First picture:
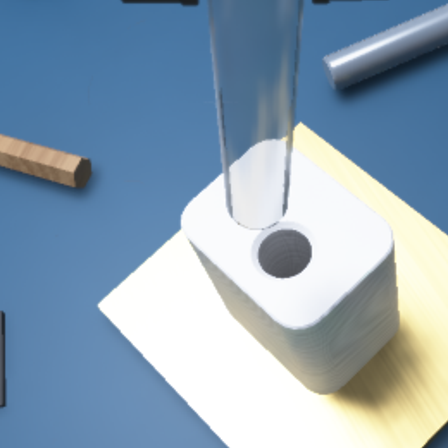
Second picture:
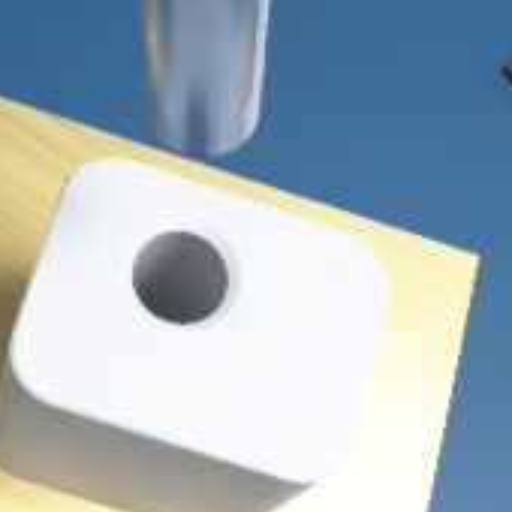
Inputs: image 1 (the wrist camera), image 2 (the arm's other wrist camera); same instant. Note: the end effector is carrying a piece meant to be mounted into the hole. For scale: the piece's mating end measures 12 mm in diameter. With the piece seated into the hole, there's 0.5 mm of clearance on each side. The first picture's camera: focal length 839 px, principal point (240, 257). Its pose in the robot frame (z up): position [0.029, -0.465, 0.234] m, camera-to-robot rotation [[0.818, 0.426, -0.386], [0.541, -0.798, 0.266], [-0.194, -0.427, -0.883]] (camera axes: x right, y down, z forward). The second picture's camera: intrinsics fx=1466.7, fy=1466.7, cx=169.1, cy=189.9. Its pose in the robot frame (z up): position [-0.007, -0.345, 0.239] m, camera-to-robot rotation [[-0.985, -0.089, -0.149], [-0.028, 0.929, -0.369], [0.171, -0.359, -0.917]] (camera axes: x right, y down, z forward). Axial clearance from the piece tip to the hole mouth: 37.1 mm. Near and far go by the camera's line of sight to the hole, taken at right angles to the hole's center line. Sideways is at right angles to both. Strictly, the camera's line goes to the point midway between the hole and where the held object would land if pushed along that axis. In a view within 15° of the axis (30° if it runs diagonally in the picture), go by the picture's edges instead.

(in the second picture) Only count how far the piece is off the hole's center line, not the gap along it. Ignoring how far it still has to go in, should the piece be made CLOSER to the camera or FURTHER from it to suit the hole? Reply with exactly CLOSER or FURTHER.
CLOSER

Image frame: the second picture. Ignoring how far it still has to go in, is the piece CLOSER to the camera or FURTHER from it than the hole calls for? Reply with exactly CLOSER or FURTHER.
FURTHER

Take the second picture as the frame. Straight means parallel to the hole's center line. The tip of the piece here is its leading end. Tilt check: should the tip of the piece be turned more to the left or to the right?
left

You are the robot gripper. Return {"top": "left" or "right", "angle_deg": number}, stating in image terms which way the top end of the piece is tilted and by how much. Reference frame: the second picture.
{"top": "left", "angle_deg": 10}

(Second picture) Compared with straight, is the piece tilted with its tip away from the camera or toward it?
It's tilted with its tip away from the camera.

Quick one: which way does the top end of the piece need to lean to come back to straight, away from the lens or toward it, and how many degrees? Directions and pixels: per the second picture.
Away from the lens, 6°
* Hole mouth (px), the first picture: (283, 250)
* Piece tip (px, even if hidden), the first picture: (257, 203)
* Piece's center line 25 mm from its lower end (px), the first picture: (256, 140)
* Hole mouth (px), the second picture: (182, 273)
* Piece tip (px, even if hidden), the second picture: (204, 109)
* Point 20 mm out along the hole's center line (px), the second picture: (212, 221)
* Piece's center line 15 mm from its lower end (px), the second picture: (204, 48)
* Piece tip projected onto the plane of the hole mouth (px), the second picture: (149, 224)
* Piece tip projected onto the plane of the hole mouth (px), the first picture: (285, 281)

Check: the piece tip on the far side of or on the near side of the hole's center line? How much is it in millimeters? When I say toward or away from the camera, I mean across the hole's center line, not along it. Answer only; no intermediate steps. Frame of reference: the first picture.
Near side, 7.6 mm

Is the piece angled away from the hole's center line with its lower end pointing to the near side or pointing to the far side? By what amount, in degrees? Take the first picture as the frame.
Far side, 8 degrees
